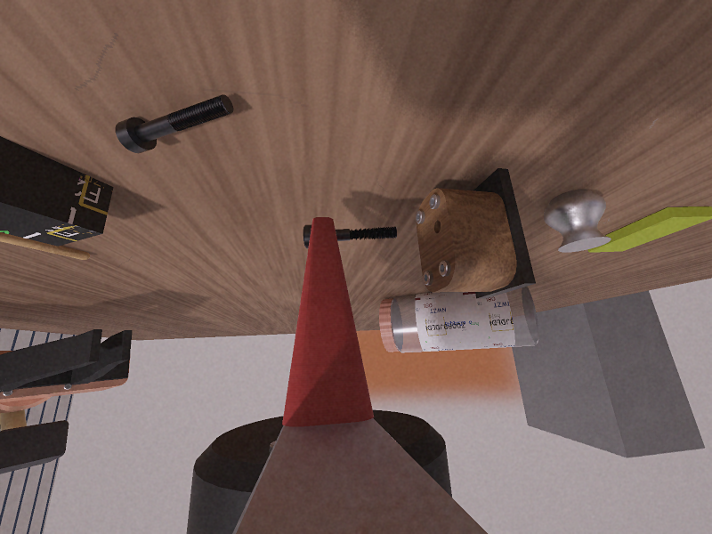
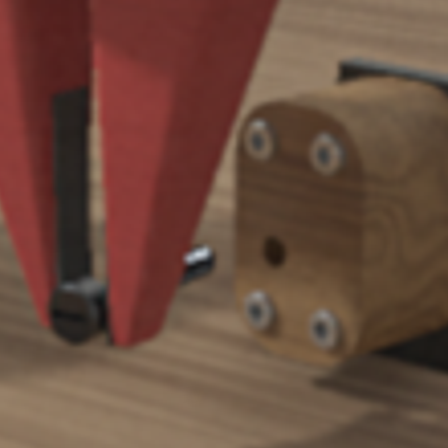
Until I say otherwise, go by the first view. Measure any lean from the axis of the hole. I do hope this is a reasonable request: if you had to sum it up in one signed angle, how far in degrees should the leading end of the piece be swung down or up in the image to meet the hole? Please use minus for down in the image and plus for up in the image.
-5°
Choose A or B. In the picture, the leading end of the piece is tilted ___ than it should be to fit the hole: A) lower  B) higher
B
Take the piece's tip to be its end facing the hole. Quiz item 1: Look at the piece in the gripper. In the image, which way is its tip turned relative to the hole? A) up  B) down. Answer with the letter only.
A
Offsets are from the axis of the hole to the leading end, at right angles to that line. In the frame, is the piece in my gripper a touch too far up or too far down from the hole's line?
down
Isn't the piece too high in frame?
No
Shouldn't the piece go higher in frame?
Yes
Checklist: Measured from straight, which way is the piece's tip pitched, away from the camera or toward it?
The tip is pitched 10° toward the camera.
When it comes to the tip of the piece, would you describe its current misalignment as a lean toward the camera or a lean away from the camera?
Toward
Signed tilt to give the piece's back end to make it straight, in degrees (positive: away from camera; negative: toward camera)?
-10°
